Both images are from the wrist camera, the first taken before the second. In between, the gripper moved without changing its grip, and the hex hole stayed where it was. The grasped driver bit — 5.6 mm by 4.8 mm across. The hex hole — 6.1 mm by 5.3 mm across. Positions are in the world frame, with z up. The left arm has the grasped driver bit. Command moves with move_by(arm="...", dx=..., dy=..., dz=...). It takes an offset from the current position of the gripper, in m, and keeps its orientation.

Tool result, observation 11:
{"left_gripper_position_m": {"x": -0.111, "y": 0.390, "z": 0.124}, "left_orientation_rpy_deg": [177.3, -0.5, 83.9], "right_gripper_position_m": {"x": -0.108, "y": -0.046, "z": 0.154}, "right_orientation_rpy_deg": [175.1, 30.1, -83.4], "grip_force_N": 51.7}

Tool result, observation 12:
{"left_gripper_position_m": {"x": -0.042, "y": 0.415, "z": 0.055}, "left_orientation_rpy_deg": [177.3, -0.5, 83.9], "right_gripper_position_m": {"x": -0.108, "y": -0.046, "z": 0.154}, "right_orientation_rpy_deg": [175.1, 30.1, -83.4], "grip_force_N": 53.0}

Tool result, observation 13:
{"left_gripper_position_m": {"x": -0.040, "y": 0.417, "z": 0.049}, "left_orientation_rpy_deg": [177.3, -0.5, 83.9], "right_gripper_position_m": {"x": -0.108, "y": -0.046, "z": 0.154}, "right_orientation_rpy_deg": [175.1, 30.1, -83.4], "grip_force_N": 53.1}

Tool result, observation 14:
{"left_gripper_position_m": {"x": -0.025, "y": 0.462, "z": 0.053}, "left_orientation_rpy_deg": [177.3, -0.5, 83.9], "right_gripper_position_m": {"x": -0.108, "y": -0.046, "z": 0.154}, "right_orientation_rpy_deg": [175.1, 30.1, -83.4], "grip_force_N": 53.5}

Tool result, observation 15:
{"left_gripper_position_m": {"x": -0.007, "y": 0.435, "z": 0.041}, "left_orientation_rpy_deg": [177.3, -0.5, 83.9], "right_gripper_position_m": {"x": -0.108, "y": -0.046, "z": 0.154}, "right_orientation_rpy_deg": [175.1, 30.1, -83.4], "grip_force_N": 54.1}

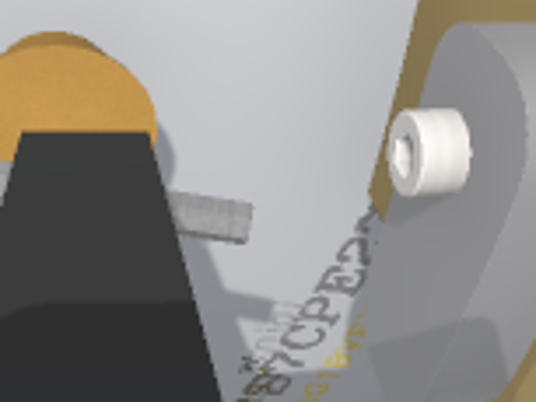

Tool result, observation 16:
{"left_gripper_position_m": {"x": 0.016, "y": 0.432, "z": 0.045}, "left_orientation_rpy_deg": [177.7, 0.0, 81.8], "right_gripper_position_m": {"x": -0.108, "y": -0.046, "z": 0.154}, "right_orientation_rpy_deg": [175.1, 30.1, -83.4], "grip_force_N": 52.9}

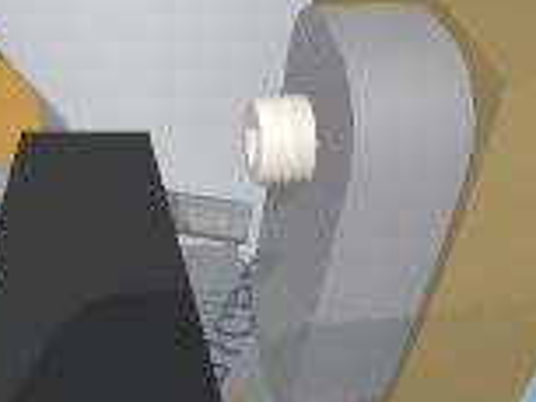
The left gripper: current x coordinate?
0.016 m
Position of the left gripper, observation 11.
{"x": -0.111, "y": 0.390, "z": 0.124}
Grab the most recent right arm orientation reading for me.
[175.1, 30.1, -83.4]
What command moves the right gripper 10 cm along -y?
move_by(arm="right", dx=0.000, dy=-0.100, dz=0.000)
